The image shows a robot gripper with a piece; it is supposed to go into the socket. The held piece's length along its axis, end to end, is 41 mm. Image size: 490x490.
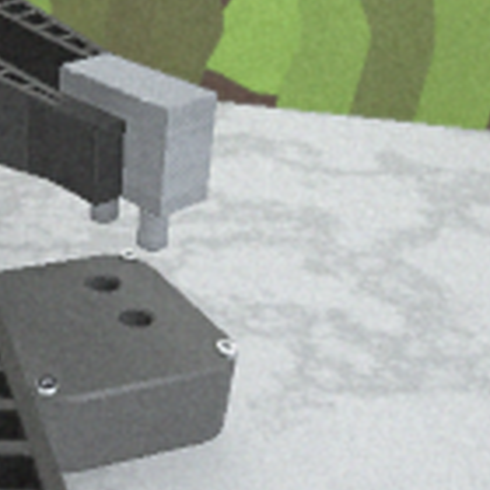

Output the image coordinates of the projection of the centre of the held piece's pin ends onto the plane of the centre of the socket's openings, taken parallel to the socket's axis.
(119,294)

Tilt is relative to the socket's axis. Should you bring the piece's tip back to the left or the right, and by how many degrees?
The left, 3°

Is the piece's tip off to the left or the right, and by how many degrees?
The right, 3°

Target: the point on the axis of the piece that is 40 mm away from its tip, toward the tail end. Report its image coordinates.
(135,81)

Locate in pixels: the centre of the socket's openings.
(118,298)

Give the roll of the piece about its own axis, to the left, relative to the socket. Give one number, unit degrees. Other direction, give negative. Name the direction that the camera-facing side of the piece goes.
-14

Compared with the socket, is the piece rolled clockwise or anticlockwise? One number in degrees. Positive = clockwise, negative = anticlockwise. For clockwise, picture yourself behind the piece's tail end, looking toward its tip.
-14

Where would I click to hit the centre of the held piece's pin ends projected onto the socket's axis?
(125,235)

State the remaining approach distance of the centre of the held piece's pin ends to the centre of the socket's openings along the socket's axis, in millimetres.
19 mm

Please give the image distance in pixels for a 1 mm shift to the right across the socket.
3.9

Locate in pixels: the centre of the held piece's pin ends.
(127,231)

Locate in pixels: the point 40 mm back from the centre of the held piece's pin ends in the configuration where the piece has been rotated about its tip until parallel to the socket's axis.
(144,80)

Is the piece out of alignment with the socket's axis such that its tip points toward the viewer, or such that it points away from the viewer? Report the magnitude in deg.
Away, 2°
